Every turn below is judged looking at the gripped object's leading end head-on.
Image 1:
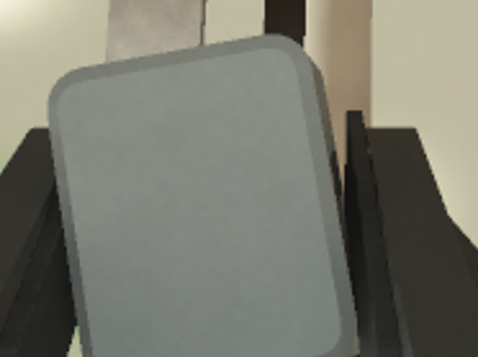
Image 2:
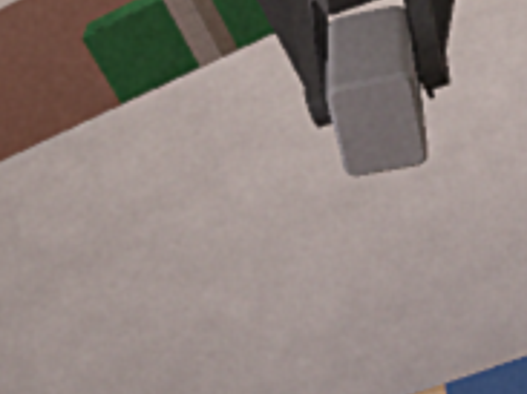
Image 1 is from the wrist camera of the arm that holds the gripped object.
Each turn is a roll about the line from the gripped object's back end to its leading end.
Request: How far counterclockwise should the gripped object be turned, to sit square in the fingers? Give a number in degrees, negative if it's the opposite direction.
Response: 10.0
